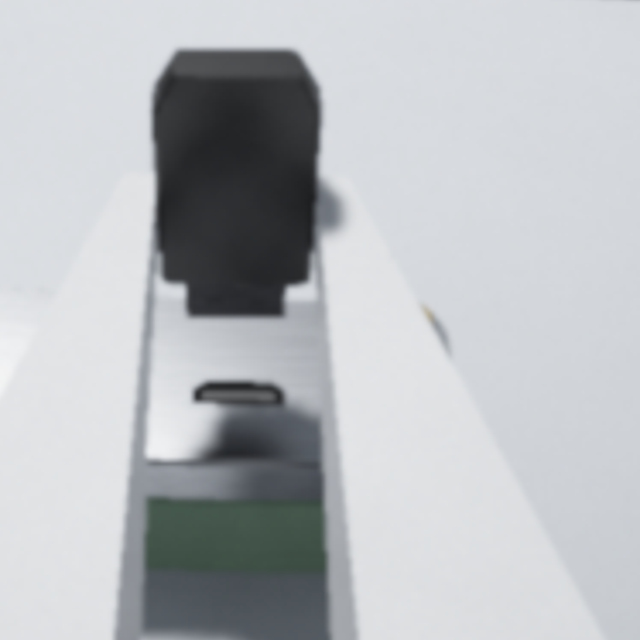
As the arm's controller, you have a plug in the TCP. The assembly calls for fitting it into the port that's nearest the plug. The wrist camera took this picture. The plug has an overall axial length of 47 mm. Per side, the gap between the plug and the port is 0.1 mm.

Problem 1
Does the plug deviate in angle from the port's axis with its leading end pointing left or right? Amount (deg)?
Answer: 0°
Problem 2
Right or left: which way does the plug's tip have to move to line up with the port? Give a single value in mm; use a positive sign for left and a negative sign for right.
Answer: -0.5
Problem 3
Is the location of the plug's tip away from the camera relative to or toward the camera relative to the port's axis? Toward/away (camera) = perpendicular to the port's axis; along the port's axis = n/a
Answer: away
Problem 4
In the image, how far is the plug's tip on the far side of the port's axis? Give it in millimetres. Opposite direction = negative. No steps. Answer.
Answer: 2.9
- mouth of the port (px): [238, 392]
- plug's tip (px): [235, 307]
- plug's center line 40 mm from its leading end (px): [236, 104]
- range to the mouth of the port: 18.4 cm
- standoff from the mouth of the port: 17.9 mm
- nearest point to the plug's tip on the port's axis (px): [239, 323]
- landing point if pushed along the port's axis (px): [235, 377]
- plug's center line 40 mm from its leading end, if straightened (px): [238, 101]
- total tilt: 1°
